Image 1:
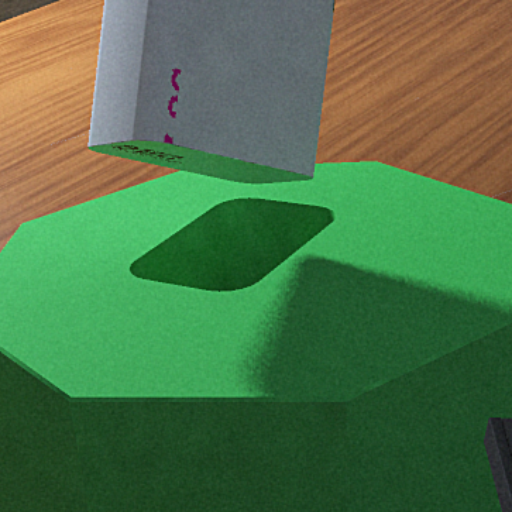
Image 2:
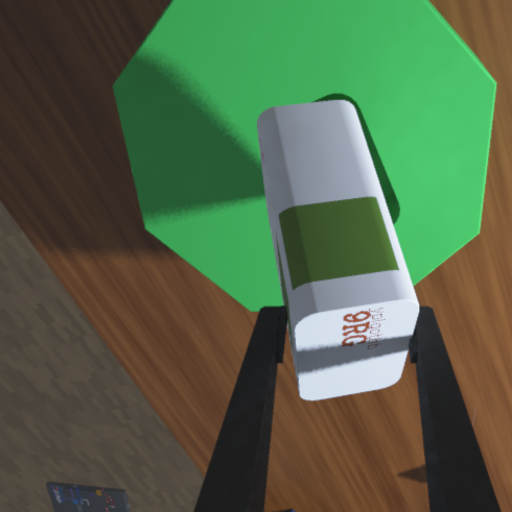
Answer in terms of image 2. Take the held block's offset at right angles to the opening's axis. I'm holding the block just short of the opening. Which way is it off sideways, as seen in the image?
Left.
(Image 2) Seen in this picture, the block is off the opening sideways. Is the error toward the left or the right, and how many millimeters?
Toward the left, 10 mm
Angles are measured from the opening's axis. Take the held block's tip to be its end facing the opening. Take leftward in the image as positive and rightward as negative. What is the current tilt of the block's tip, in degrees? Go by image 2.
23°
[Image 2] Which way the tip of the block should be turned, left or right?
It should be turned to the right.
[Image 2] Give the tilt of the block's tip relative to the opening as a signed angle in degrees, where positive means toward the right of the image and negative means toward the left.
-23°
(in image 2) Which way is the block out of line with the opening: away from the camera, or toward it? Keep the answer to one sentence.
It is out of line toward the camera.
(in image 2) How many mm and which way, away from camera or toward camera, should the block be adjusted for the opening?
9 mm away from the camera.
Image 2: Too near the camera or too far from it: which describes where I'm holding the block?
Too near the camera.
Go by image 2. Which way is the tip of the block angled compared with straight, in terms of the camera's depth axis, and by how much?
Toward the camera, 20°
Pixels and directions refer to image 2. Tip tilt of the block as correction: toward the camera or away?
As correction, the tip should be tilted 20° away from the camera.
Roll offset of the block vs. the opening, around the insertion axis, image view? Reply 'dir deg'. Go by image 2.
cw 24
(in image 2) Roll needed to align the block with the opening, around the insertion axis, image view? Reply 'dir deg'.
ccw 24
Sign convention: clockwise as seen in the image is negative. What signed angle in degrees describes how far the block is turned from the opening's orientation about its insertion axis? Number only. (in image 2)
-24
